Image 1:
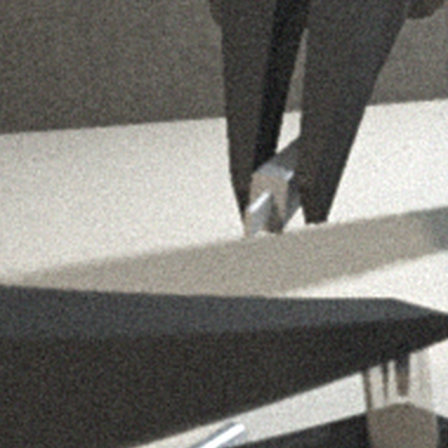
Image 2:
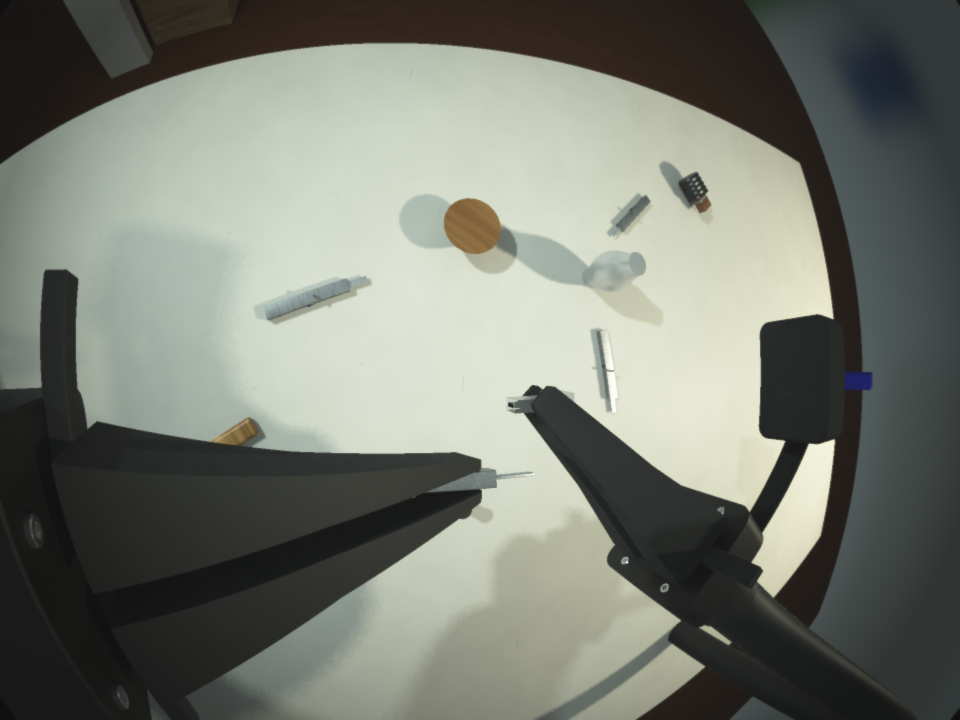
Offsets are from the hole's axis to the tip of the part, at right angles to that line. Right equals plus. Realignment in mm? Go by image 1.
26 mm

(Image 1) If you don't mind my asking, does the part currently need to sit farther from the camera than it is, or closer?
farther

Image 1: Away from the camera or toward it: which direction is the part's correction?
Away from the camera.

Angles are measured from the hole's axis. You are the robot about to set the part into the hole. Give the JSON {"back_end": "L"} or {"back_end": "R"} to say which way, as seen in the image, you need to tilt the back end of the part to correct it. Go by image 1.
{"back_end": "L"}

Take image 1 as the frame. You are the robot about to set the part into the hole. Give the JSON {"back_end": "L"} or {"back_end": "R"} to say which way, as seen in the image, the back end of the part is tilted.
{"back_end": "R"}

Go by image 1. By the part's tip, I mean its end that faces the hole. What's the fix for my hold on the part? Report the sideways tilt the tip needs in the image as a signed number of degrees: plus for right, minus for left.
2°
